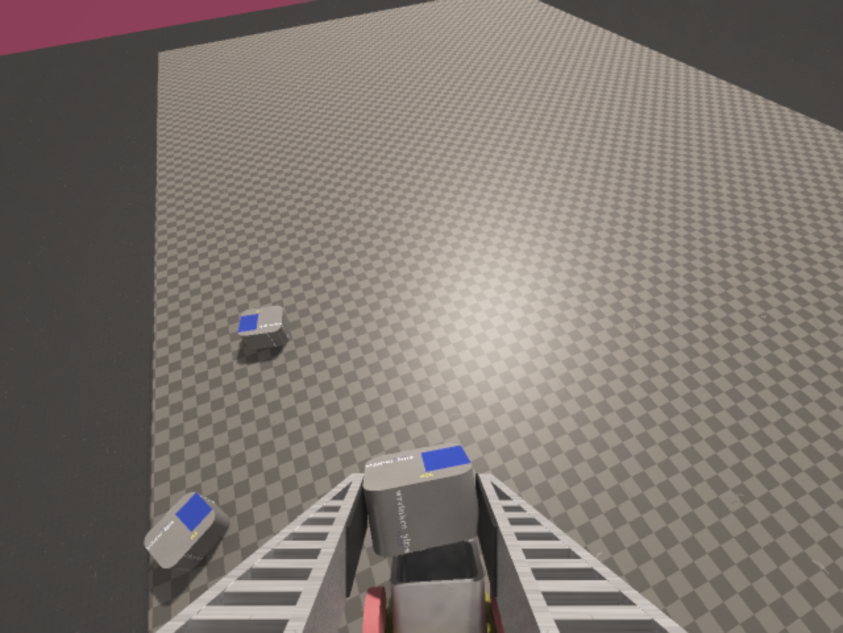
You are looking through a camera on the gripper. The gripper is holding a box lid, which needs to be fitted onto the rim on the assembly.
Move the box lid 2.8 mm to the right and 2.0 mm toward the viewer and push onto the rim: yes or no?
No. Tilt the box lid's tail end 5° to the right, pivoting on its leading end. Turn it 6° clockwise, as seen from its tail end. Then make that move, and slide it straight on.

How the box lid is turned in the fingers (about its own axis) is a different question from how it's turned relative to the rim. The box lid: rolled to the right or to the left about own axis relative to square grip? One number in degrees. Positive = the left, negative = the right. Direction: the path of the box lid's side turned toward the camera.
-6

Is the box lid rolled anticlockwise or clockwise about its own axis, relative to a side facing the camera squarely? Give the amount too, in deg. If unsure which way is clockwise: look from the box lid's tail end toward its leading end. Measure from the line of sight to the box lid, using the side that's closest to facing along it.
Anticlockwise, 1°
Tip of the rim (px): (436, 560)
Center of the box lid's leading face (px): (425, 523)
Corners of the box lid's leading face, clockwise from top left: (374, 513), (466, 494), (486, 536), (372, 561)
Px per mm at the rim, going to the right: 3.1
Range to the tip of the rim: 14.7 cm
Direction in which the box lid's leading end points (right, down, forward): [0.15, 0.99, 0.03]
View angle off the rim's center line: 57°
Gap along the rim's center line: 10.9 mm
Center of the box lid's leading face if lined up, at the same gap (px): (434, 526)
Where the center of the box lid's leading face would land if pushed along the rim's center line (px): (427, 557)
